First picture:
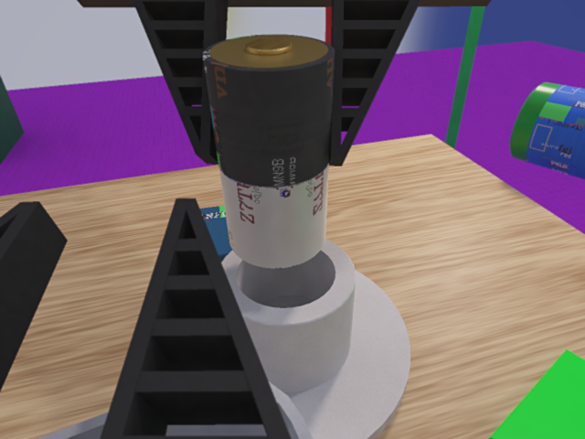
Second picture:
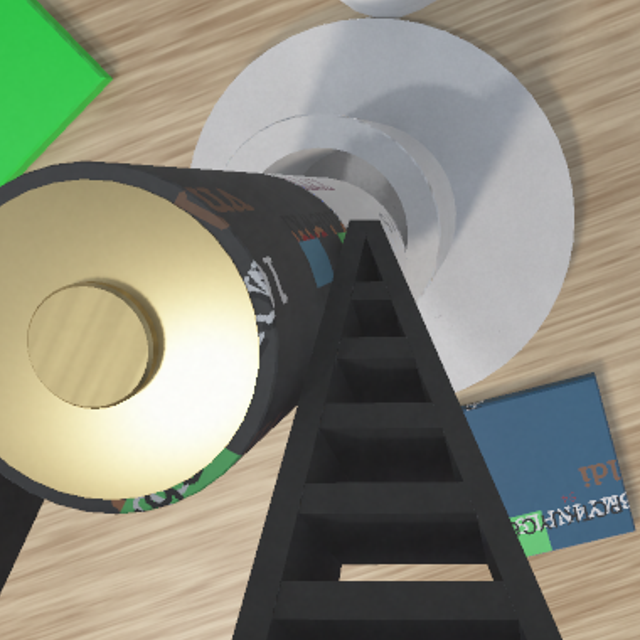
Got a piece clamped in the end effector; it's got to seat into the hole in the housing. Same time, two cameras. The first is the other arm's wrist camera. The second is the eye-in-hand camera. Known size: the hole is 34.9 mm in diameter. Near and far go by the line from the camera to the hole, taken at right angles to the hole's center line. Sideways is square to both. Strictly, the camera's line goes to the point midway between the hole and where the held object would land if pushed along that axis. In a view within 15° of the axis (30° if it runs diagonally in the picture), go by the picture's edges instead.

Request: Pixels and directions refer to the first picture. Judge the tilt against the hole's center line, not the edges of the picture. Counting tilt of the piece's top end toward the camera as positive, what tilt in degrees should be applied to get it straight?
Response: -4°
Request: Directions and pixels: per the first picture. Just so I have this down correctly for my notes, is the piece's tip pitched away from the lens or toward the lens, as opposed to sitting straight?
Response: Away
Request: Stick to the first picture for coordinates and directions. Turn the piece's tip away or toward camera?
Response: toward
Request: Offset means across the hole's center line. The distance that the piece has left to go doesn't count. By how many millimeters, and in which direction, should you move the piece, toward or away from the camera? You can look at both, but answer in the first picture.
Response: 5 mm toward the camera
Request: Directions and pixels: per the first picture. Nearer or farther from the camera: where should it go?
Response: nearer
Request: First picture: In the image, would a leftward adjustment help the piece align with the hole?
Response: No
